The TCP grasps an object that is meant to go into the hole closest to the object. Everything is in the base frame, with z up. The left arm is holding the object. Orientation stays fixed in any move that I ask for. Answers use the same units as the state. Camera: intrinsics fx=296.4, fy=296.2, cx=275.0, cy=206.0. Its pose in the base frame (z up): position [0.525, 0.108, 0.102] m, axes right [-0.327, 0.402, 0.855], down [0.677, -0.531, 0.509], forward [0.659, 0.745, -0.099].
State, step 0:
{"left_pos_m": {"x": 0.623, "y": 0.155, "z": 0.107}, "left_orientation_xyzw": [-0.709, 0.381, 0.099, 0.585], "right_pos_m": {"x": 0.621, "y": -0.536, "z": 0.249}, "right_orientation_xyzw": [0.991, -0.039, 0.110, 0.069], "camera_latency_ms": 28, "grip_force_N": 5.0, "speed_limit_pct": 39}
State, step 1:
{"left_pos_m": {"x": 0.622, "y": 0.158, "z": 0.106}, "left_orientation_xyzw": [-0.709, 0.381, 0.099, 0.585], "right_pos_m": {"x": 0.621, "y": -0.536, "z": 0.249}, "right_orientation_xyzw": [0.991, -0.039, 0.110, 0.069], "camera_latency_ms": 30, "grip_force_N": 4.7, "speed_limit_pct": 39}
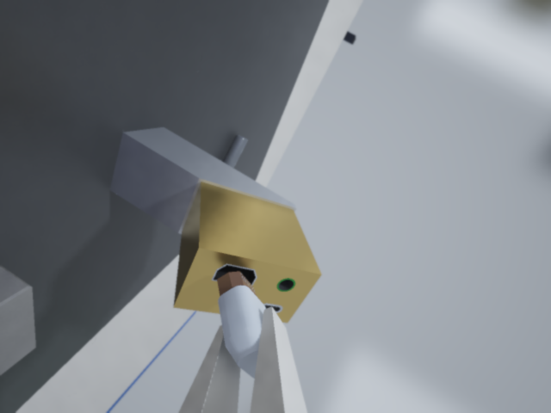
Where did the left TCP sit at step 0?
{"x": 0.623, "y": 0.155, "z": 0.107}

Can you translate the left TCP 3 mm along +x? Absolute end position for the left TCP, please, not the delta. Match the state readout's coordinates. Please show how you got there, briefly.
Now at {"x": 0.622, "y": 0.158, "z": 0.106}
Move by {"x": 0.003, "y": 0.000, "z": 0.000}
x: 0.622 + 0.003 = 0.625
y: 0.158 + 0.000 = 0.158
z: 0.106 + 0.000 = 0.106
Final answer: {"x": 0.625, "y": 0.158, "z": 0.106}

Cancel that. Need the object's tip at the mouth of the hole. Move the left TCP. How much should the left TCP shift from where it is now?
{"x": 0.001, "y": 0.004, "z": -0.003}

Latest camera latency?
30 ms
